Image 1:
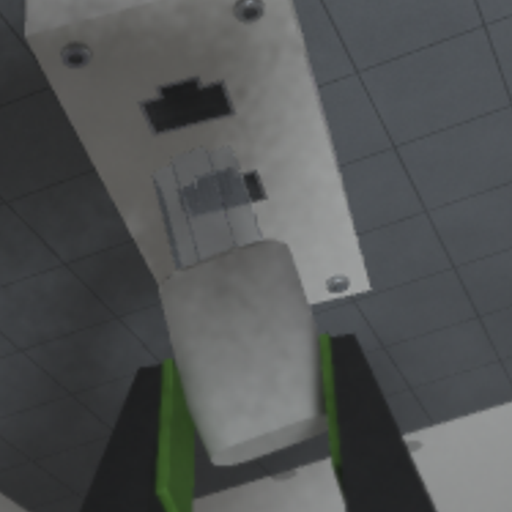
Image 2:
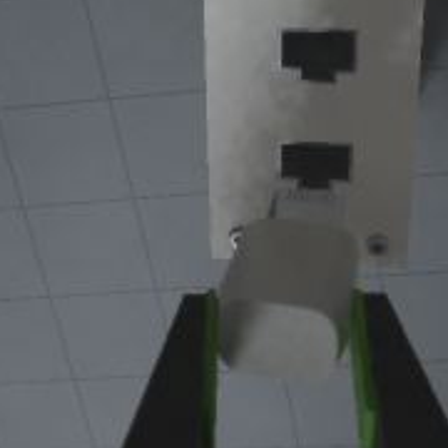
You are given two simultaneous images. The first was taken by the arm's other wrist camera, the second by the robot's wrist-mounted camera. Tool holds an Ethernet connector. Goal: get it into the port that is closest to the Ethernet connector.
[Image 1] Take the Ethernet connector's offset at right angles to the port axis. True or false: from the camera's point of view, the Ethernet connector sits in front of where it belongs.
True
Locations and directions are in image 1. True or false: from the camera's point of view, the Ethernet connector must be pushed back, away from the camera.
True
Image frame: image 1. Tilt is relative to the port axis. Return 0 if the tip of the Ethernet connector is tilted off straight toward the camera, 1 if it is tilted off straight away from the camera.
0
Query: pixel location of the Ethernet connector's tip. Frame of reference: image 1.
(195, 167)
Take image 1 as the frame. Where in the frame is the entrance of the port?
(187, 108)
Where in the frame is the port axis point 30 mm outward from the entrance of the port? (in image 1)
(209, 289)
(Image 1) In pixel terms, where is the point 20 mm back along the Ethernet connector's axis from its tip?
(236, 306)
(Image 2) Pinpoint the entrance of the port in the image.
(314, 161)
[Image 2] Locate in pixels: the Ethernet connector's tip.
(311, 209)
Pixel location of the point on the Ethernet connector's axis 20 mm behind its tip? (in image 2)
(294, 273)
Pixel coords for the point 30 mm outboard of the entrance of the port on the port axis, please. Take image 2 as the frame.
(311, 289)
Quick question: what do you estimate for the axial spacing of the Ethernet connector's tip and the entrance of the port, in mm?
11.6
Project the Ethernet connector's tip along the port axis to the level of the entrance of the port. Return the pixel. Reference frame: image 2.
(313, 165)
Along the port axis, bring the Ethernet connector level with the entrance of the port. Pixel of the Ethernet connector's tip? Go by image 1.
(188, 104)
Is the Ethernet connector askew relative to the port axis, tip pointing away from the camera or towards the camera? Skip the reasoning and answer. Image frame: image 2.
Away
